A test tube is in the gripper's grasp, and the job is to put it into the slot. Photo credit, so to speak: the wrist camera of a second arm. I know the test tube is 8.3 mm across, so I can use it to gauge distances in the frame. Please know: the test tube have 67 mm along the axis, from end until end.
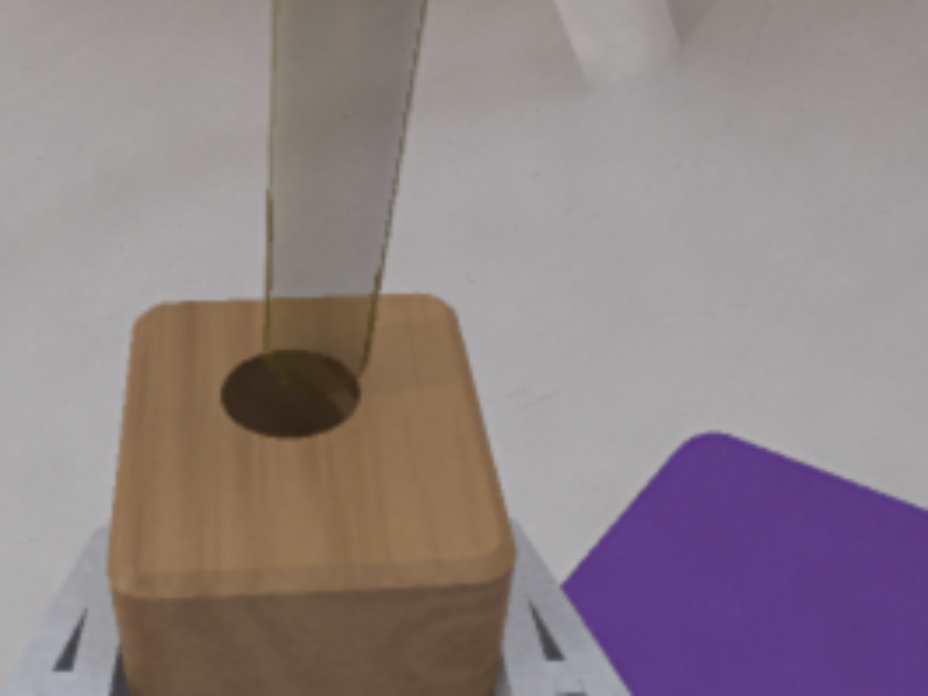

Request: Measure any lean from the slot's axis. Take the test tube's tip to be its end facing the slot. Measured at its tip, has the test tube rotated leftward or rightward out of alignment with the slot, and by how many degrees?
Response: Leftward, 3°

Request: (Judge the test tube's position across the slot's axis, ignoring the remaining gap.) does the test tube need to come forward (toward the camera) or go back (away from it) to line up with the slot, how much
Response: forward, 3 mm

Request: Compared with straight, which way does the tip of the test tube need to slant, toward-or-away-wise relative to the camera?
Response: Toward the camera

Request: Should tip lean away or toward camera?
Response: toward

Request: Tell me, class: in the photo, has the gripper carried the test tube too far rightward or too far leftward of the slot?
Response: It has carried it too far rightward.

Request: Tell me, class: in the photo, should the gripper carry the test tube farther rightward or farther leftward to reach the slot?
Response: It should carry it farther leftward.

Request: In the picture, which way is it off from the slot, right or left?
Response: right
